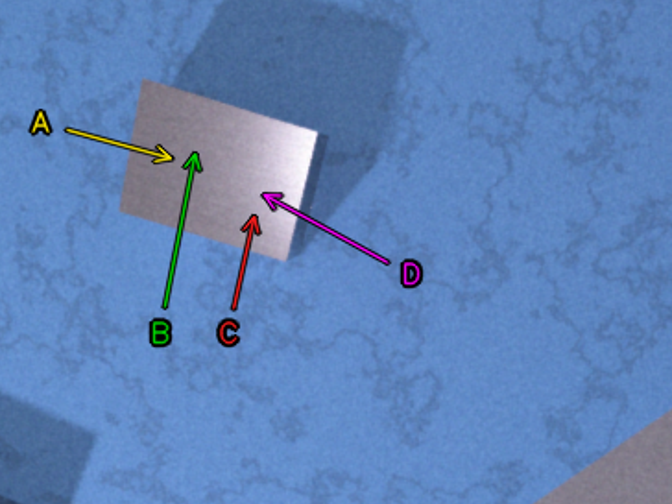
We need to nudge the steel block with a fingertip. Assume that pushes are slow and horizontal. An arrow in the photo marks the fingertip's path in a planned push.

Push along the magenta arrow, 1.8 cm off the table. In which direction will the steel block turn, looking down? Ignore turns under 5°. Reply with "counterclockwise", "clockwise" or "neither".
neither
